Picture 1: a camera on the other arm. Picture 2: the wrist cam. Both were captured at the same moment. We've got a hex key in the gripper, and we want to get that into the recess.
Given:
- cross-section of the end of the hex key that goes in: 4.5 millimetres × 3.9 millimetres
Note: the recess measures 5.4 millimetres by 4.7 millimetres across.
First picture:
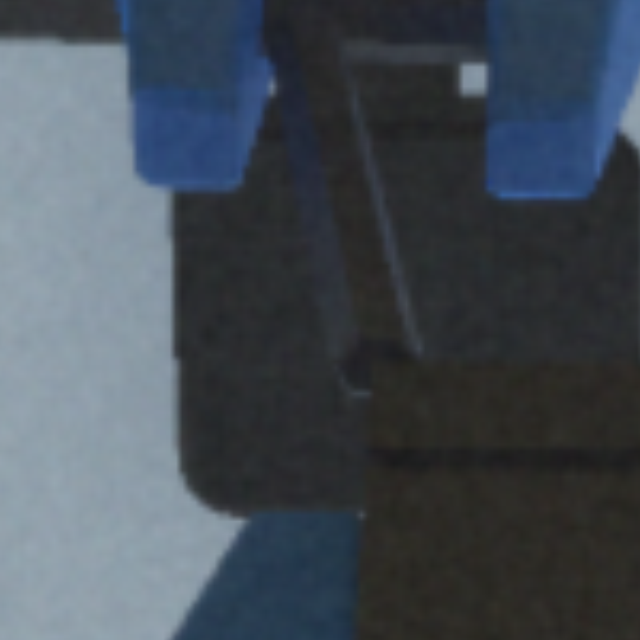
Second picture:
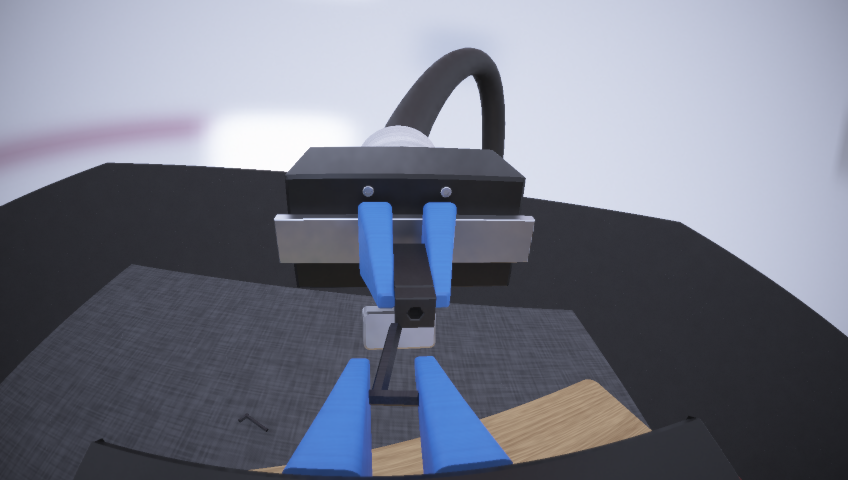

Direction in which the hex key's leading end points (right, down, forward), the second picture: [0.09, -0.41, 0.91]
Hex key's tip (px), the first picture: (378, 367)
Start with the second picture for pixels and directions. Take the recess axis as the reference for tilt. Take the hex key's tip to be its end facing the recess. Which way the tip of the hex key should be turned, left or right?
It should be turned to the left.
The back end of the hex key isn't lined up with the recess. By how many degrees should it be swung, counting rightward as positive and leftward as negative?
+11°
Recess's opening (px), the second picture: (415, 313)
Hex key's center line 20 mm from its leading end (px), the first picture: (325, 131)
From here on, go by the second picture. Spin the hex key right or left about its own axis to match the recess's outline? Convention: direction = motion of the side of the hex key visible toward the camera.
Right
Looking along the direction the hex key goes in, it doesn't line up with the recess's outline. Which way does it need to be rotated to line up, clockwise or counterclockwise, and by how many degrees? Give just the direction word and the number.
clockwise 9
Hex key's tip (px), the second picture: (395, 327)
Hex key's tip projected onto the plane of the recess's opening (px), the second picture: (395, 326)
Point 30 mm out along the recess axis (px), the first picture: (515, 101)
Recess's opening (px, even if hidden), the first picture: (516, 454)
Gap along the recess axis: 1 mm
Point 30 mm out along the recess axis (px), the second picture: (424, 381)
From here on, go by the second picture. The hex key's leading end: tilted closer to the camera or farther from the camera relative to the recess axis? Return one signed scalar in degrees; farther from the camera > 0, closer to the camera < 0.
2
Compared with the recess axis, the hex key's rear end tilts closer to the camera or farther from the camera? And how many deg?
2° closer
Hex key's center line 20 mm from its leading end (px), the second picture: (385, 368)
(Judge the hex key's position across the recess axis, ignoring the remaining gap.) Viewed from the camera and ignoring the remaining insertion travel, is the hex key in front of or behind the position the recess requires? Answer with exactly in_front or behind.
behind
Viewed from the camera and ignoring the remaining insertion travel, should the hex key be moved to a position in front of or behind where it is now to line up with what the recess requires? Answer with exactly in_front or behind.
in_front
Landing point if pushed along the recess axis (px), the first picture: (378, 374)
